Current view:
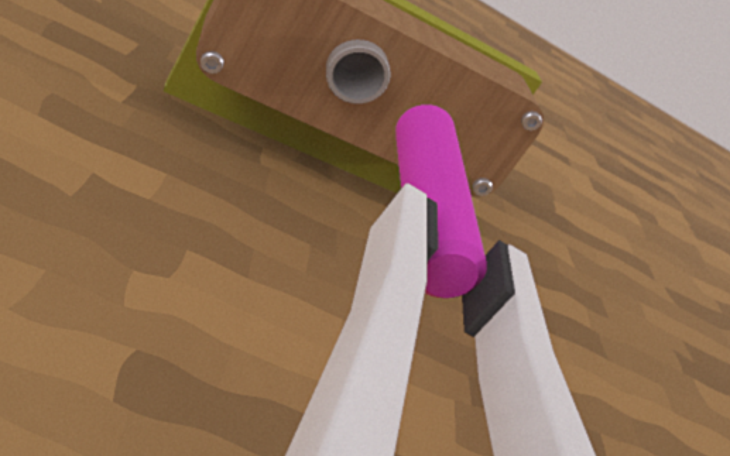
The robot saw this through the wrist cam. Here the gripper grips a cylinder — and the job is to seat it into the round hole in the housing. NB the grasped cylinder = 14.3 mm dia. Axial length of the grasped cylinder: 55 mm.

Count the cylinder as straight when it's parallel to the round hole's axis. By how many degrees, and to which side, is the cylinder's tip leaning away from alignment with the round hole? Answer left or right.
3 degrees, right
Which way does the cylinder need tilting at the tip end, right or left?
Left
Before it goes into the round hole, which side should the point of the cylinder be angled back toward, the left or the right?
It should be angled back toward the left.
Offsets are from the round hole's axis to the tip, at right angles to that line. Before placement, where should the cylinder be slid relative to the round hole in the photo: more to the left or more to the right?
It should be slid more to the left.
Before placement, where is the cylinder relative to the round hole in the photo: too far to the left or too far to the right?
It's too far to the right.
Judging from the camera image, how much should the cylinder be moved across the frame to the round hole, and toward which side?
14.2 mm toward the left
